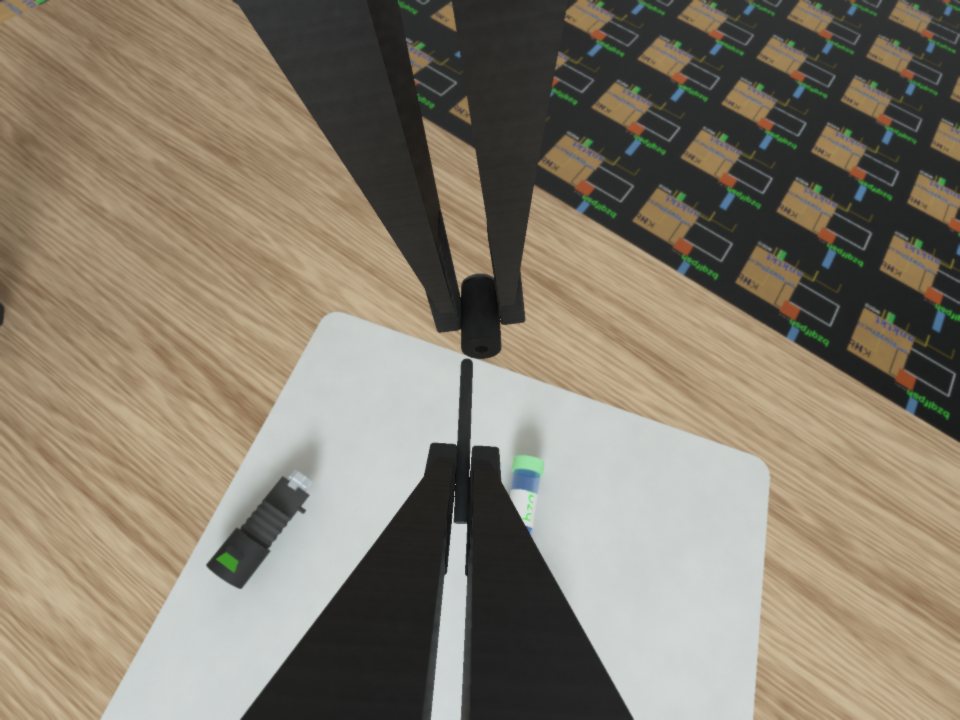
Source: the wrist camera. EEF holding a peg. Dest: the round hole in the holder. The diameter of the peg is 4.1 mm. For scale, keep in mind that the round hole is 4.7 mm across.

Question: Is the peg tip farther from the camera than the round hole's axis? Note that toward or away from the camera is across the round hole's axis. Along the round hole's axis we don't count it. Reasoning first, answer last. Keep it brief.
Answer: Tip at x=467, y=359, round hole at x=481, y=349
Gap along the axis ≈ 2.7 mm
Pushed straight in, it lands at x=467, y=351
Its miss has a component of 1.7 px farther from the camera
Scale that way ≈ 1.47 px/mm
Offset = 1.7 / 1.47 = 1.2 mm
So: yes

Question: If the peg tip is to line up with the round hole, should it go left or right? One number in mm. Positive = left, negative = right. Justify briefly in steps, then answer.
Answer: Tip at x=467, y=359, round hole at x=481, y=349
Gap along the axis ≈ 2.7 mm
Pushed straight in, it lands at x=467, y=351
Its miss has a component of 14.4 px left
Scale that way ≈ 2.99 px/mm
Offset = 14.4 / 2.99 = 4.8 mm
So: -4.8

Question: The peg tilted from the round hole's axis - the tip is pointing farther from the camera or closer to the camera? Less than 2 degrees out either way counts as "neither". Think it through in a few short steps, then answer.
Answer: If it were straight, the peg would be seen about 61° from end-on
It's seen about 62° from end-on
Its tail end leans 62 - 61 = 1° farther from the camera, so its tip points closer to the camera
So: neither

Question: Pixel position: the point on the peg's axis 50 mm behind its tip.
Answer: x=461, y=513

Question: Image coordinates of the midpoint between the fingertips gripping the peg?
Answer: x=463, y=469

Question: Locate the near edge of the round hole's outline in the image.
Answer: x=481, y=346

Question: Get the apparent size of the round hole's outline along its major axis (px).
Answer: 14 px

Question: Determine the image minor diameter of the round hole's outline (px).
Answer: 7 px

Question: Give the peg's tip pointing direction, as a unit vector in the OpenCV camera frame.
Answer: [0.02, -0.88, 0.47]

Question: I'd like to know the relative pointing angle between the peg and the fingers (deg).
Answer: 44 degrees

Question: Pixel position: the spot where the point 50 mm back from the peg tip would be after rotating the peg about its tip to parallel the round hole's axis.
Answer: x=468, y=513
